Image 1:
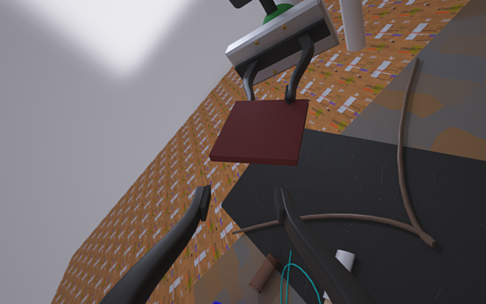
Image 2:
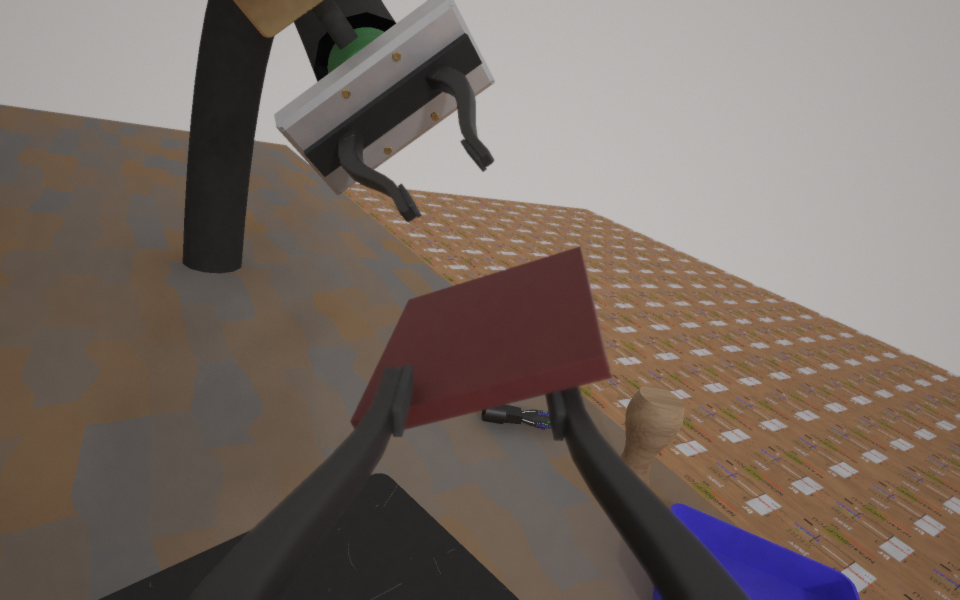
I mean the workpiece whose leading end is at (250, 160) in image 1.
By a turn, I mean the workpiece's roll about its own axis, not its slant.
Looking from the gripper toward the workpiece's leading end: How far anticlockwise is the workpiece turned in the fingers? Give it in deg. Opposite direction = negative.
21.7
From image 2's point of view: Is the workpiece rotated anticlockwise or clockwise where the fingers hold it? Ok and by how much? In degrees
21.7° anticlockwise
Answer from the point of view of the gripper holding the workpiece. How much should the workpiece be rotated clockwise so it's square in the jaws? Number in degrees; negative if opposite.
21.7
